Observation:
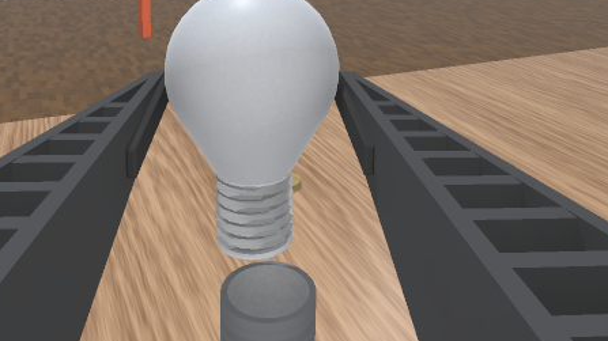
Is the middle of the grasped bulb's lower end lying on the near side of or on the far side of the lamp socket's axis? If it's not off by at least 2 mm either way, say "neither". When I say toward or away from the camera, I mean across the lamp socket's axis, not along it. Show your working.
Leading end at (254,240), lamp socket at (268,289)
Gap along the axis ≈ 8.5 mm
Pushed straight in, it lands at (254,276)
Its miss has a component of 13.6 px to the far side
Scale that way ≈ 2.94 px/mm
Offset = 13.6 / 2.94 = 4.6 mm
So: Far side
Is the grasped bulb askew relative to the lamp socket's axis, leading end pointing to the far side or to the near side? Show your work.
Leading end at (254,240)
50 mm back along its center line: (251,15)
If it were straight, that would be at (257,16)
The difference has a component of 1.5 px to the far side
At about 0.95 px/mm, that's 1.5 / 0.95 = 1.6 mm
Its rear end leans asin(1.6 / 50) = 2° that way, so its leading end points to the near side
So: Near side
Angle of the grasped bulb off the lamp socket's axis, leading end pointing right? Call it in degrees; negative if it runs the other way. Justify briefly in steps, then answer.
Leading end at (254,240)
50 mm back along its center line: (251,15)
If it were straight, that would be at (257,16)
The difference has a component of 5.3 px left
At about 4.81 px/mm, that's 5.3 / 4.81 = 1.1 mm
Its rear end leans asin(1.1 / 50) = 1° that way, so its leading end points right
So: 1
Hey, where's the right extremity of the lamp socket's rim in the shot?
(309,289)
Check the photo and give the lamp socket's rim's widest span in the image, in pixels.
82 px
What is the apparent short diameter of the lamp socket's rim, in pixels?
53 px
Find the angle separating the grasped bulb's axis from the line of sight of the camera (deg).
60 deg
